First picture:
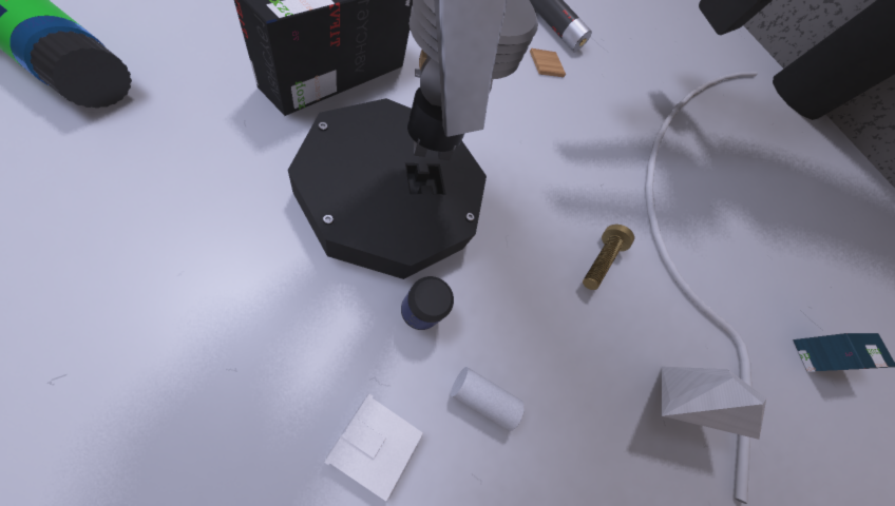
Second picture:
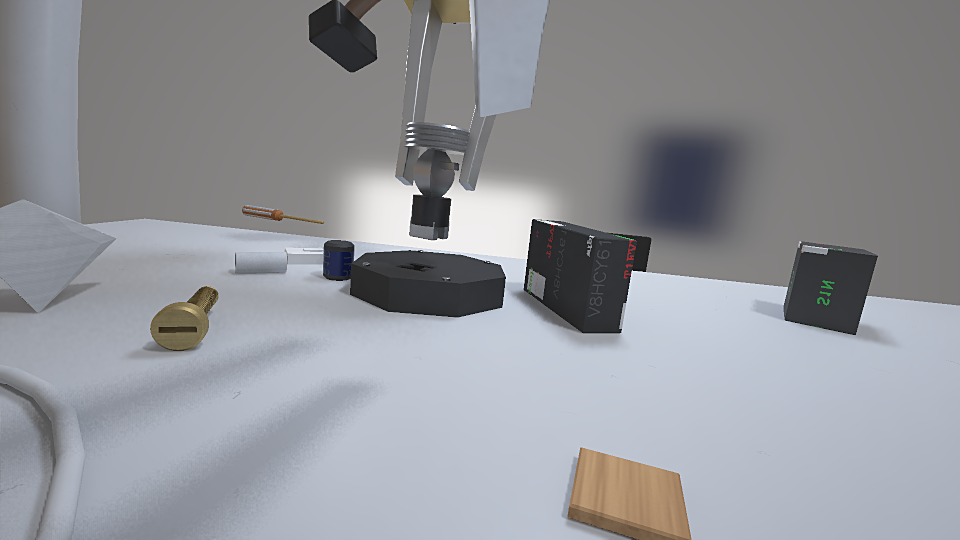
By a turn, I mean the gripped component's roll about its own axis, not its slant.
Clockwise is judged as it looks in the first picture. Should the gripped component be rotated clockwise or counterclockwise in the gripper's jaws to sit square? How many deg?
Counterclockwise, 10°
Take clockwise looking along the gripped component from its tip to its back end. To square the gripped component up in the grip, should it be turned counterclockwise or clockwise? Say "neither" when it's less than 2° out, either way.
Clockwise
